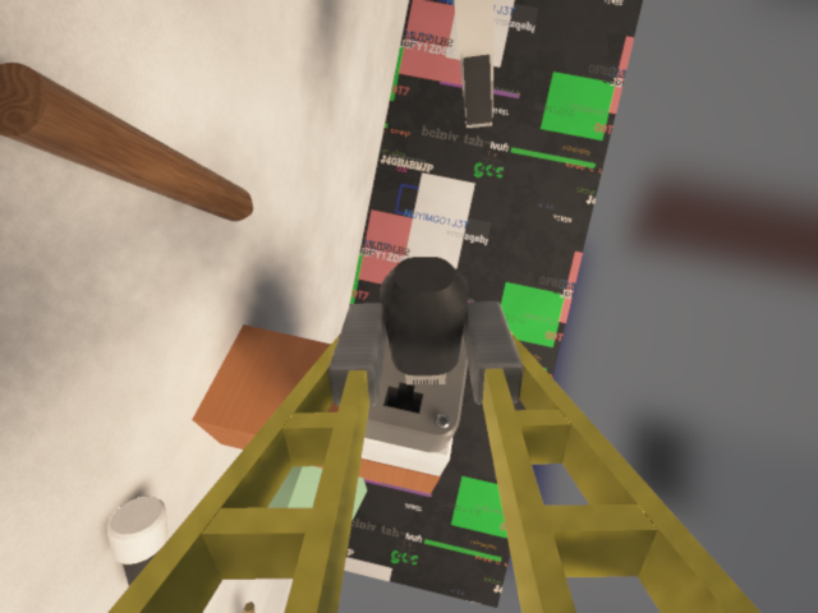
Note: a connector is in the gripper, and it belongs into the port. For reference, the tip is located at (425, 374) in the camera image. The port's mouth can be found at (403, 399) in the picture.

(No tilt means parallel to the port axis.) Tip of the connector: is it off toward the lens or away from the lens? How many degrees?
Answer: Away from the lens, 3°

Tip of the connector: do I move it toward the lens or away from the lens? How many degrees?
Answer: Toward the lens, 3°

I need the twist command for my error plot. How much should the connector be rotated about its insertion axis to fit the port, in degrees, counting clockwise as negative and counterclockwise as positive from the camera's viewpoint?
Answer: -12°

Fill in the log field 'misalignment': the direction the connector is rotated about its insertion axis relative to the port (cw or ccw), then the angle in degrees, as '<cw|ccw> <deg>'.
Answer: ccw 12

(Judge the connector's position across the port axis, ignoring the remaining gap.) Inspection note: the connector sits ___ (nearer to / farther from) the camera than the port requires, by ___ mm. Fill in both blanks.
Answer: Farther from, 4.3 mm

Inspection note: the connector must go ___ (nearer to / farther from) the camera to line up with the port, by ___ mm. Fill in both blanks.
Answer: Nearer to, 4.3 mm

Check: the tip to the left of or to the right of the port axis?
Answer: right

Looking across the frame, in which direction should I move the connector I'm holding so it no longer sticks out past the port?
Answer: To the left.
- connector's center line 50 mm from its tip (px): (424, 277)
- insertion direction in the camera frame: [-0.08, 0.57, 0.82]
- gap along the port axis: 1.28 cm
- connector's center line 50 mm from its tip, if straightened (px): (449, 271)
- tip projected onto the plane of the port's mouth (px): (421, 390)
